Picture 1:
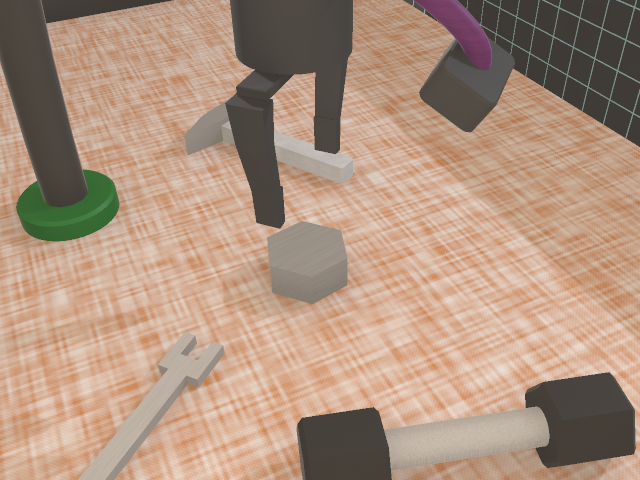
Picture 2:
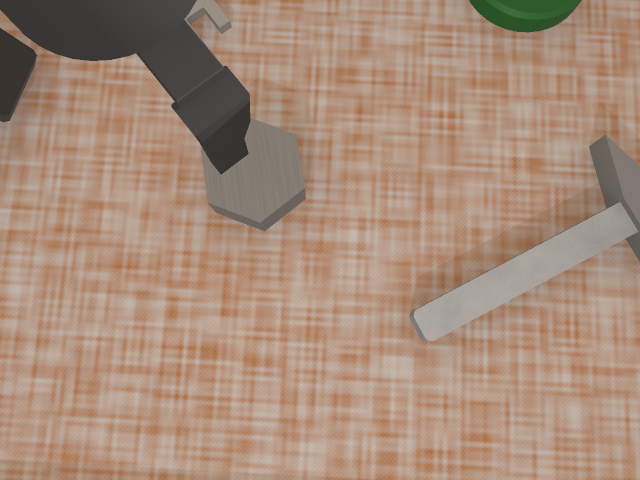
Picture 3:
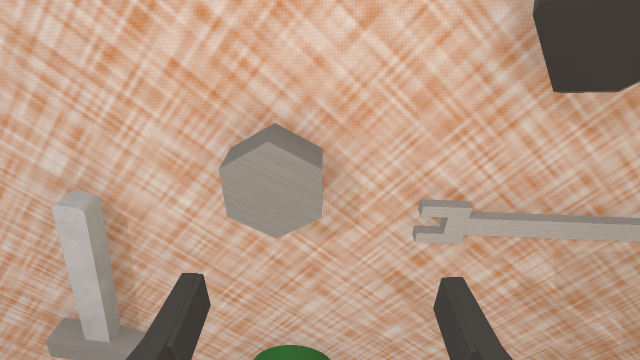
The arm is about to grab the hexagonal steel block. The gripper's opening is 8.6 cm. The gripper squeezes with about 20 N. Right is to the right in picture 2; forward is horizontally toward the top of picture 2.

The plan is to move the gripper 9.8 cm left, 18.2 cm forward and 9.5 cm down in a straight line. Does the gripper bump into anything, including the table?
No.
